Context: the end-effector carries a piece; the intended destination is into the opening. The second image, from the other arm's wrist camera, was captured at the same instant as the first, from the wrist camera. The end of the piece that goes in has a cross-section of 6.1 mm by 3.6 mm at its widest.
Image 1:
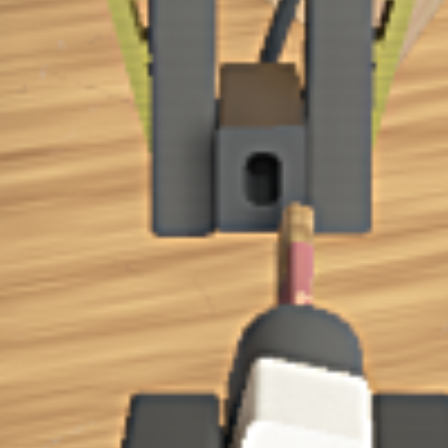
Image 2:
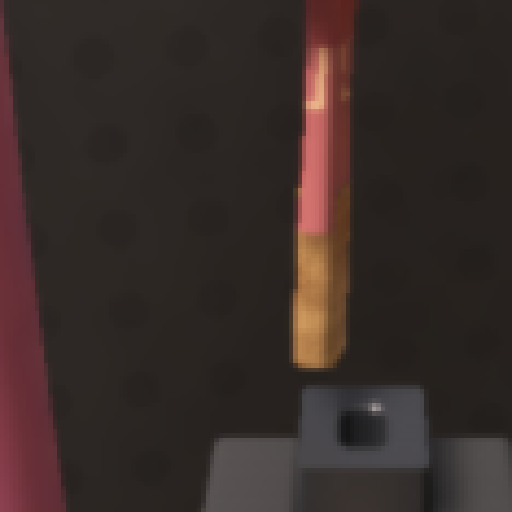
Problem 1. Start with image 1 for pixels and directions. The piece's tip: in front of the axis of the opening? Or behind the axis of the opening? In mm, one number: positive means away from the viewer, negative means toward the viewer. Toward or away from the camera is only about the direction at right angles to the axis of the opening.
+4.5
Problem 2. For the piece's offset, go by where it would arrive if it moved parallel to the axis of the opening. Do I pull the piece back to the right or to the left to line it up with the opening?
left
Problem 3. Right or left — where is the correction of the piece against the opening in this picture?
Left
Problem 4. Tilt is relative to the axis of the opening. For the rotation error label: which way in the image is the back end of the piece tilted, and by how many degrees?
Left, 3°
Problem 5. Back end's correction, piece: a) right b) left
a
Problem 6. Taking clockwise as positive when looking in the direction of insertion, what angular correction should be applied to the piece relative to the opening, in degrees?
-13°
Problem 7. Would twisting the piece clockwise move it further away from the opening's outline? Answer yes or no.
Yes
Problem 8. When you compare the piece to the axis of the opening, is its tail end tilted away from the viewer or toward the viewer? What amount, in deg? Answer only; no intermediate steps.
away, 5°
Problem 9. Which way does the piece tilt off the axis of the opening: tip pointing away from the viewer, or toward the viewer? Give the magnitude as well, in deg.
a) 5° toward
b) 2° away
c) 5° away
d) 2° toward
a
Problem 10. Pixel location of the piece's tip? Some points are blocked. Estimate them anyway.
(295, 227)
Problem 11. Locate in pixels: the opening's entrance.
(262, 180)
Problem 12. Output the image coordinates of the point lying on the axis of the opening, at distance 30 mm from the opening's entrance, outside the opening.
(266, 274)
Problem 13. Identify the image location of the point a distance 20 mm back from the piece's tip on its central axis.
(294, 309)
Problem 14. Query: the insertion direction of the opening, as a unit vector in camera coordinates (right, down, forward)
[-0.06, -0.18, 0.98]
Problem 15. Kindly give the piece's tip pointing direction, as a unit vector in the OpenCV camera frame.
[-0.02, -0.27, 0.96]
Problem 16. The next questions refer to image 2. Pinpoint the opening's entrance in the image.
(363, 426)
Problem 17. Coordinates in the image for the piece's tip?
(319, 355)
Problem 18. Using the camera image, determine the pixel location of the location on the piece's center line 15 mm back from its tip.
(325, 189)
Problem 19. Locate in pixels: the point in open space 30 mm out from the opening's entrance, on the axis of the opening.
(363, 94)
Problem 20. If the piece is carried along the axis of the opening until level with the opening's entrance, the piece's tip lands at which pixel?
(320, 401)
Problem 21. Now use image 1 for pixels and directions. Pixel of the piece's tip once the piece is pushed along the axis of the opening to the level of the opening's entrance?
(293, 214)
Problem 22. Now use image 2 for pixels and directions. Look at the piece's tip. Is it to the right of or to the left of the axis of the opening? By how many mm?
left, 3.7 mm
